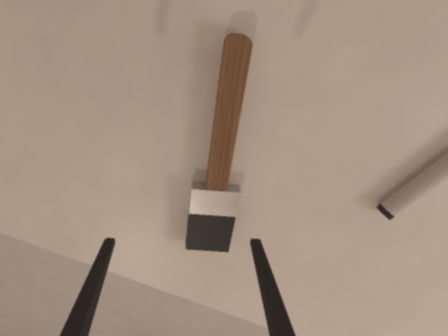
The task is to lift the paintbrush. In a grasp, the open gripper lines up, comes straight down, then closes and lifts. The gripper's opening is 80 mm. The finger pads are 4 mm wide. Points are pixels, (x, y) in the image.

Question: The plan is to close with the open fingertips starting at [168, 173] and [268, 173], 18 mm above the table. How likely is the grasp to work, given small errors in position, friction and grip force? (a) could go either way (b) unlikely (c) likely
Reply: b
